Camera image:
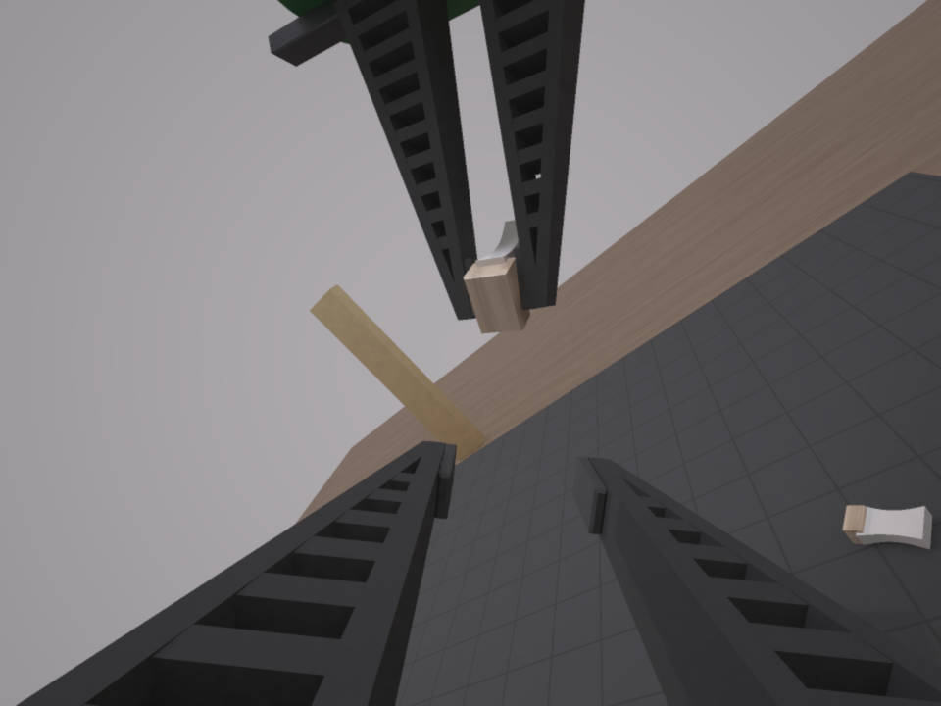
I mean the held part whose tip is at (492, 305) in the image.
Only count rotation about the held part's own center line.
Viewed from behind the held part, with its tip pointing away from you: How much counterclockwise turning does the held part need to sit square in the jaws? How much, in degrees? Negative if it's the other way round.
-4
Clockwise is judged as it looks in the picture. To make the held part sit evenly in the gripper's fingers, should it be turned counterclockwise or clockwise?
counterclockwise
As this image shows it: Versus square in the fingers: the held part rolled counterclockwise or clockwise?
clockwise
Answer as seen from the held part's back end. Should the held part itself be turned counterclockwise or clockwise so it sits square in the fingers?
clockwise
